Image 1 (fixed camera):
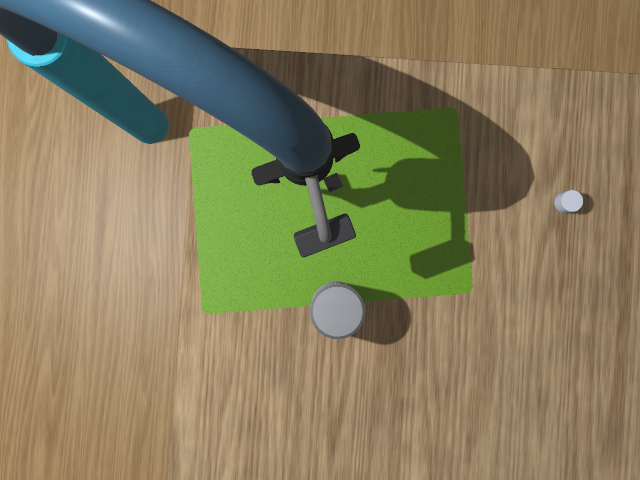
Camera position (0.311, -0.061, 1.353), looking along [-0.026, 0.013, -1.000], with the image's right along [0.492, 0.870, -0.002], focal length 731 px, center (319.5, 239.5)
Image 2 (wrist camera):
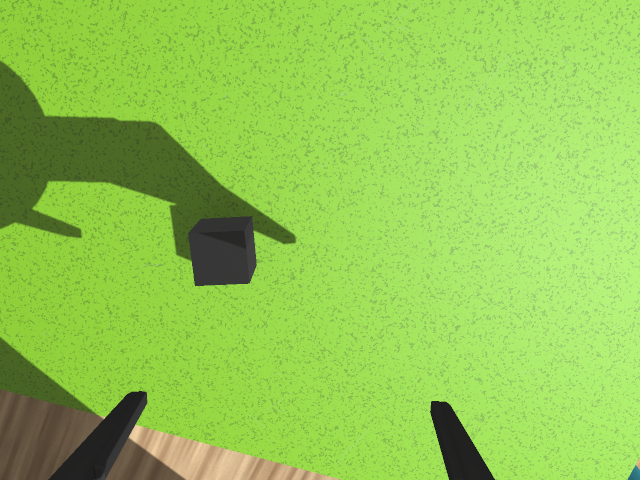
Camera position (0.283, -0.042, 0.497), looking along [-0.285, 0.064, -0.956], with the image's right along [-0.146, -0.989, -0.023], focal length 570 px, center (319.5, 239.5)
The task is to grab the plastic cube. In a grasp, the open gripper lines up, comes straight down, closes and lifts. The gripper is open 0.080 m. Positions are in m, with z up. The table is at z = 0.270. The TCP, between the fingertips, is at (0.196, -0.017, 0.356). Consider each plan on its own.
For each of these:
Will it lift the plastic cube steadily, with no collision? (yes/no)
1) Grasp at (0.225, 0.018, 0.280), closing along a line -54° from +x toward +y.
no
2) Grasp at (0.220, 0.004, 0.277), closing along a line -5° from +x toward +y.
yes
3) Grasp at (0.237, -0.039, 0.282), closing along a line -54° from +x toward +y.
no
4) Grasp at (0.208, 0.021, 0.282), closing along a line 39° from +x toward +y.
no
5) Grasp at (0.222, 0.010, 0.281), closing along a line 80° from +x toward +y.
yes
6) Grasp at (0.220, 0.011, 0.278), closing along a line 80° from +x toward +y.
yes
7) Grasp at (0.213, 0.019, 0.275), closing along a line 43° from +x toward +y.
no
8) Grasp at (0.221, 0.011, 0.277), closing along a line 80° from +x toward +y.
yes
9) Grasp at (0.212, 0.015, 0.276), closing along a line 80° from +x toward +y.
yes
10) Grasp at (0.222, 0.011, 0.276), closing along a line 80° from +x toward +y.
yes
